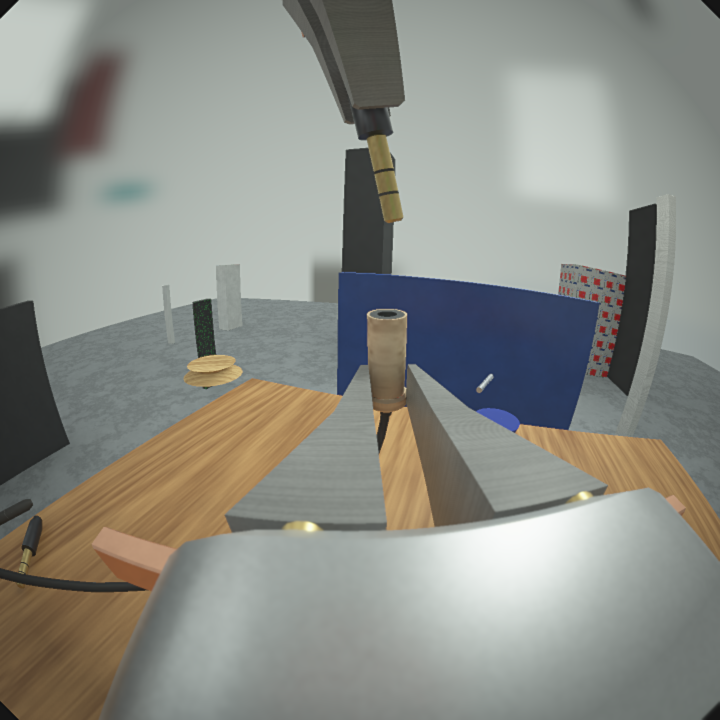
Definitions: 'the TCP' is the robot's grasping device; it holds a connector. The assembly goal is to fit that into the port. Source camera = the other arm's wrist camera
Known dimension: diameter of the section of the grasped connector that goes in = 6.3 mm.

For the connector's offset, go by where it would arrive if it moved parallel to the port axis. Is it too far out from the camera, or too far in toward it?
Too far in toward the camera, 3.4 mm.
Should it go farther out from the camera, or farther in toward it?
Farther out from the camera, 3.4 mm.
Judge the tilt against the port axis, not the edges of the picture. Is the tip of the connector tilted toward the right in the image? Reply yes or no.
yes
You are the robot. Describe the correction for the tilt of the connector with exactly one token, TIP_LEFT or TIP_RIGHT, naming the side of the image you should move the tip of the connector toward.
TIP_LEFT
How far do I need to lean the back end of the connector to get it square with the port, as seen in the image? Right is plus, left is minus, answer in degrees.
10°
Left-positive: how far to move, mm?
2.6 mm
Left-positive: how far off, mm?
-2.6 mm
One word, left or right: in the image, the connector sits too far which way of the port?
right
